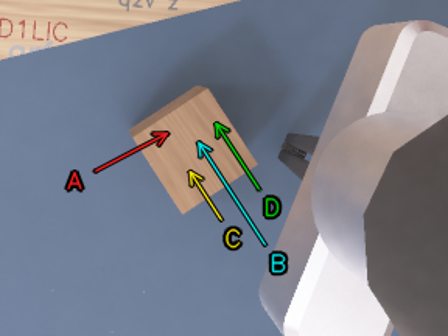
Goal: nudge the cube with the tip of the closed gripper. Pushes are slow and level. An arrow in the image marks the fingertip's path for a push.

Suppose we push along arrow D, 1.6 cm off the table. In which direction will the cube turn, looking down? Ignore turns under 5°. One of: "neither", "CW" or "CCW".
CCW
